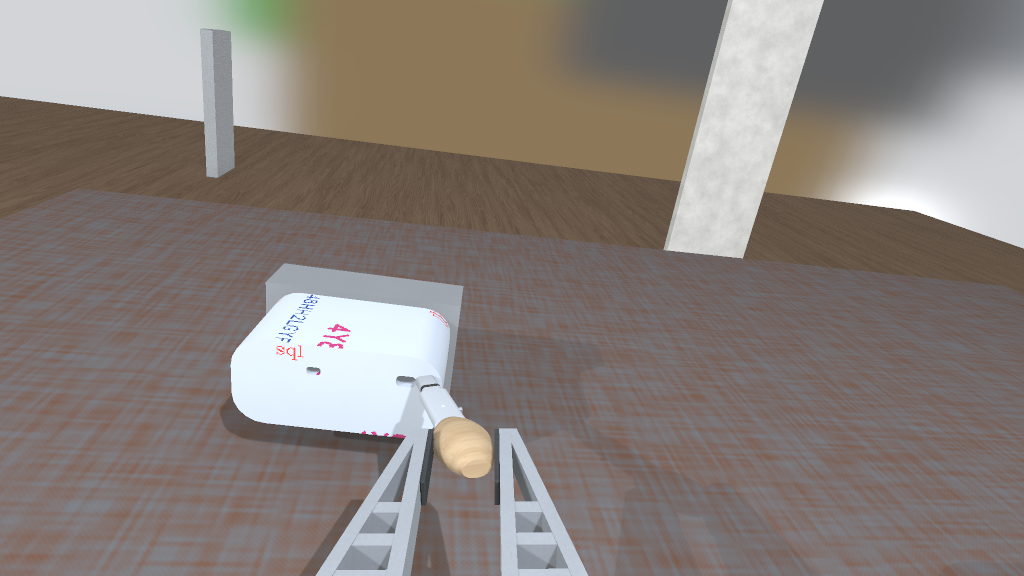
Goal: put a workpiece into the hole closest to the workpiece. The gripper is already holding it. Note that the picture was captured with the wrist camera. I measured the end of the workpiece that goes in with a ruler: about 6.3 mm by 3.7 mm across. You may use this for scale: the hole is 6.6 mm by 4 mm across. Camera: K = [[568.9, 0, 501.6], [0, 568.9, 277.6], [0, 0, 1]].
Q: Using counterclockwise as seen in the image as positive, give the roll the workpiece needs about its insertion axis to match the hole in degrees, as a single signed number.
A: -8

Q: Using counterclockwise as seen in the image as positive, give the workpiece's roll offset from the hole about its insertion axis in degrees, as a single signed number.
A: 8

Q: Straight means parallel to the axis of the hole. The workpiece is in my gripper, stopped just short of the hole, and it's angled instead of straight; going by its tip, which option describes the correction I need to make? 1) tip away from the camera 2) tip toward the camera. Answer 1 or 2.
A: 2

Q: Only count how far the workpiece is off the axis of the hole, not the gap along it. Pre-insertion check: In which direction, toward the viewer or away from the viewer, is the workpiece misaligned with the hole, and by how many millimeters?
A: Toward the viewer, 3 mm

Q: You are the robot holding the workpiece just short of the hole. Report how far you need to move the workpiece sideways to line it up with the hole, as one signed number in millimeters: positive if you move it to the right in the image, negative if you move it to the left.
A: -6 mm

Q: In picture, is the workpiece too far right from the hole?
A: Yes

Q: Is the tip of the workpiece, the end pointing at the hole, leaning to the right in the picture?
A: No
